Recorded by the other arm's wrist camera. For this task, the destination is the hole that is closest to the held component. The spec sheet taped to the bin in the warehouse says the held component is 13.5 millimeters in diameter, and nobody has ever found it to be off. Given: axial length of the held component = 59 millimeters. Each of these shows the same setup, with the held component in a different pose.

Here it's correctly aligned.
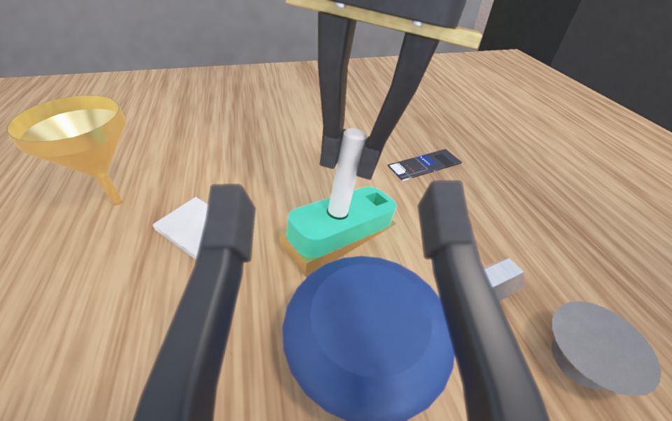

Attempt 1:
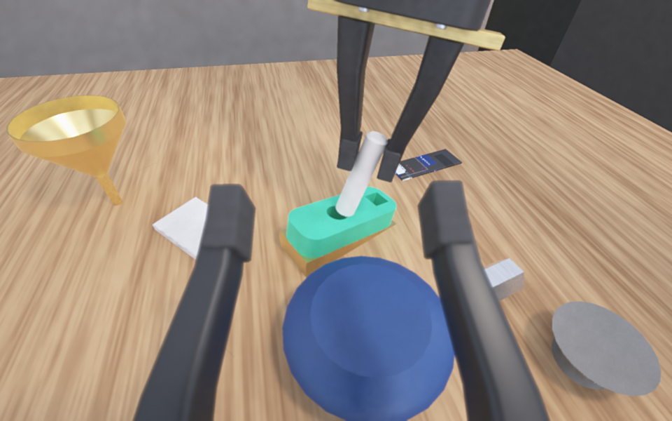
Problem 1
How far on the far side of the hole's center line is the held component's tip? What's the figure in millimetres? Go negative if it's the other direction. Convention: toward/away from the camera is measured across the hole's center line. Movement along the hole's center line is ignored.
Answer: 2
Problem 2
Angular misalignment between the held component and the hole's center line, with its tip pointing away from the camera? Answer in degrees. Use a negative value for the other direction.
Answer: 1
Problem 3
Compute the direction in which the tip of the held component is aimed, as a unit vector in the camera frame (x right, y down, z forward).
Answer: [-0.31, 0.73, 0.61]
